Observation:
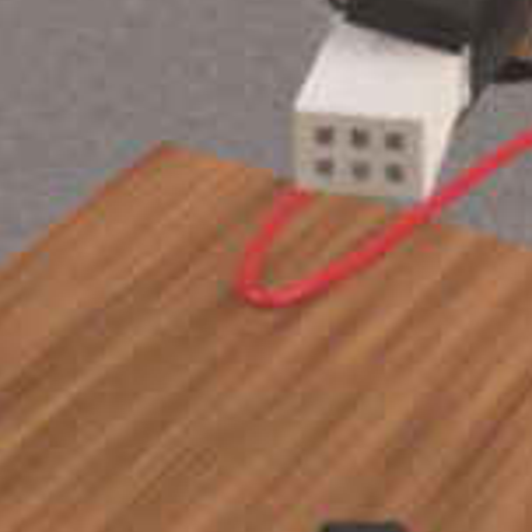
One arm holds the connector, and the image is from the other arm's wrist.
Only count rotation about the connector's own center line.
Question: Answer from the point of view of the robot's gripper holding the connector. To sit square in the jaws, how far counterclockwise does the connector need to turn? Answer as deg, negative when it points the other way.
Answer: +15
